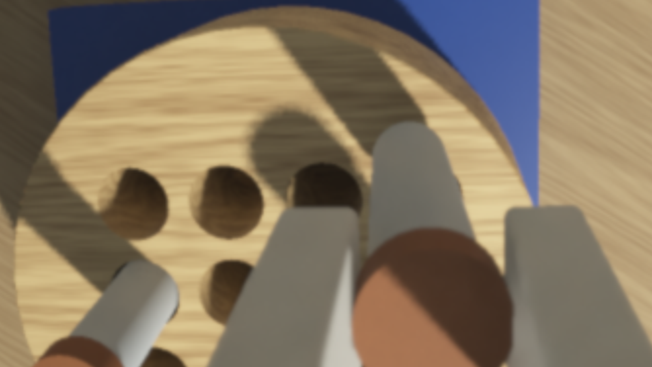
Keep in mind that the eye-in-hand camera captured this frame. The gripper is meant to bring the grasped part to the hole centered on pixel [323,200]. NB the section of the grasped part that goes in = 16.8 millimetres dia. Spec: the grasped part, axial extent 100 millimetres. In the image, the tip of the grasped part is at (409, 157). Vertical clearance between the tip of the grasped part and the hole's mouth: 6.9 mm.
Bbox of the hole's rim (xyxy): [284, 162, 362, 237]
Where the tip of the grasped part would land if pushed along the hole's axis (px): (409, 150)
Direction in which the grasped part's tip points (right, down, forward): [-0.10, -0.22, 0.97]

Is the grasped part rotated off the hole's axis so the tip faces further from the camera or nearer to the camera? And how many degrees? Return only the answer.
3° further

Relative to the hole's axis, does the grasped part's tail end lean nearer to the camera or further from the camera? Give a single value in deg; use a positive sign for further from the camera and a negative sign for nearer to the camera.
-3
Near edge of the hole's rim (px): (332, 163)

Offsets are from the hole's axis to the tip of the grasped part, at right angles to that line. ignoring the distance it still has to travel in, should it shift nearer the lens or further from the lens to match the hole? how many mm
further from the lens, 16.9 mm
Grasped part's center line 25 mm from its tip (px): (413, 183)

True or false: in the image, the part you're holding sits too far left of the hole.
False

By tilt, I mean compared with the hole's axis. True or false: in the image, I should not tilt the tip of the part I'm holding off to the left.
True

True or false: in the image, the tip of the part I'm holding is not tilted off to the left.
False
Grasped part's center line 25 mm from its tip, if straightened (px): (406, 188)
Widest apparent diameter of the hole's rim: 79 px
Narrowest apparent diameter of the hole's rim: 75 px
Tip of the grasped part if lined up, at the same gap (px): (320, 209)
